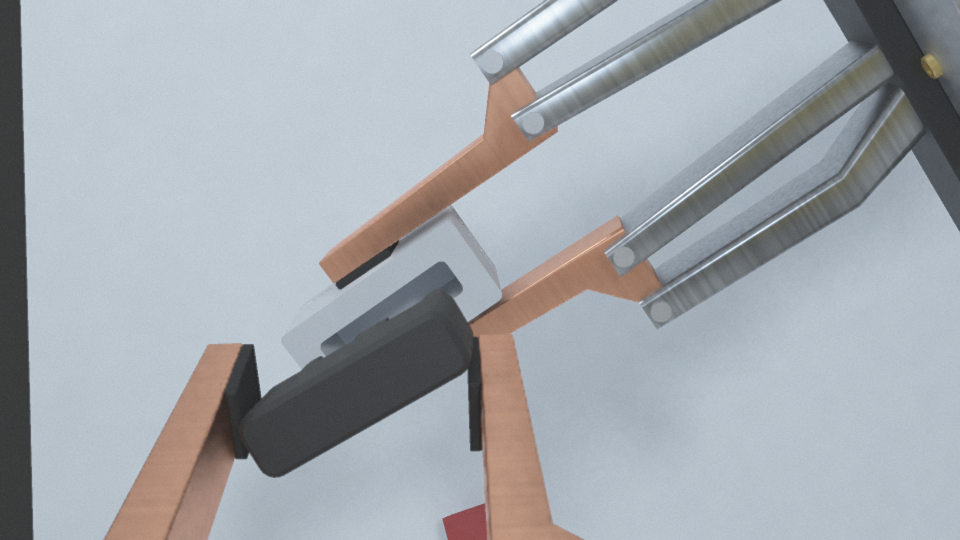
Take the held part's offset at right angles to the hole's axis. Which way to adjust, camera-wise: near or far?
Far.
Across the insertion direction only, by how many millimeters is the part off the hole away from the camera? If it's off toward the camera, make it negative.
-2.1 mm
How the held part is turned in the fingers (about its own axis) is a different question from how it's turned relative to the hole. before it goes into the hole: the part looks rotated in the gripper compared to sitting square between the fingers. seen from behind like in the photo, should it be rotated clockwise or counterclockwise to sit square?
clockwise
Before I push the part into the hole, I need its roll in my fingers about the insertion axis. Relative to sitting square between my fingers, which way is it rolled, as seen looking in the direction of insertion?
Counterclockwise
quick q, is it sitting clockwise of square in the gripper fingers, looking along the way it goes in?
no
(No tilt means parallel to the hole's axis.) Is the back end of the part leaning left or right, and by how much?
Left, 4.1°
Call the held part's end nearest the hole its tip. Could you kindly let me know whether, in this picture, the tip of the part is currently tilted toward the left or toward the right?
The tip is tilted toward the right.
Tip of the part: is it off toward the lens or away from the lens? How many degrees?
Away from the lens, 3.5°
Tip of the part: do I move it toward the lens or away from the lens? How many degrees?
Toward the lens, 3.5°
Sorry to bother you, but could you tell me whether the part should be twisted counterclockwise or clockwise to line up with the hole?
Counterclockwise
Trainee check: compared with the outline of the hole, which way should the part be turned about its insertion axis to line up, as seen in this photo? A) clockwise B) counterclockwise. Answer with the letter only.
B
